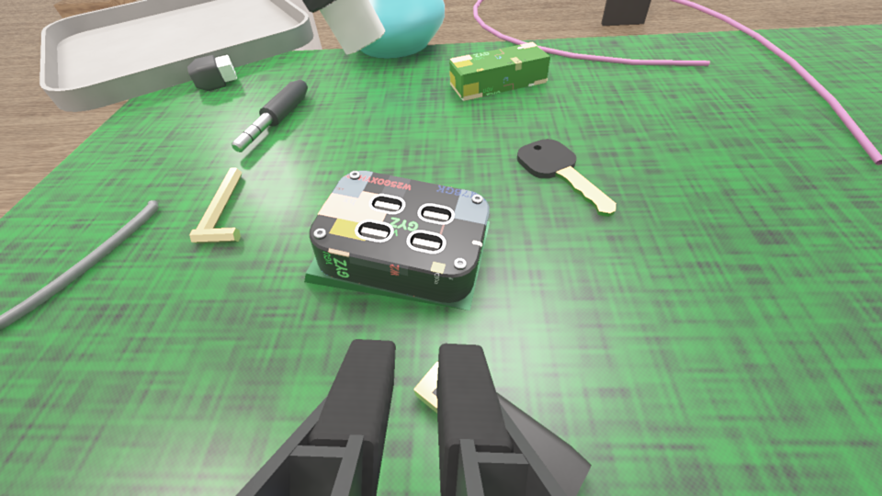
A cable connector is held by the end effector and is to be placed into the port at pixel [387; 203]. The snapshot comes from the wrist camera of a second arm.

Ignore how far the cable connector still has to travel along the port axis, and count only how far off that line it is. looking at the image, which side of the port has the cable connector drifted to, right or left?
left

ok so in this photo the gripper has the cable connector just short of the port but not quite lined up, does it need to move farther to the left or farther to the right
farther to the right

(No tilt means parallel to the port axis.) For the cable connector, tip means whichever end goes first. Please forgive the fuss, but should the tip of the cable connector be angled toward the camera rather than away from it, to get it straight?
No

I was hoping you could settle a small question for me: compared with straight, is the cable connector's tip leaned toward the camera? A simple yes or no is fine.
Yes

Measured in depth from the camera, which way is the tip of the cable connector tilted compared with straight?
Toward the camera

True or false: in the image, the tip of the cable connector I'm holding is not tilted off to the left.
True

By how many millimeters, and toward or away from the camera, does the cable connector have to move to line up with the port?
5.9 mm away from the camera.

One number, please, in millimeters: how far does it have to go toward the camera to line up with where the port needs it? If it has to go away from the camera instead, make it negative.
-5.9 mm
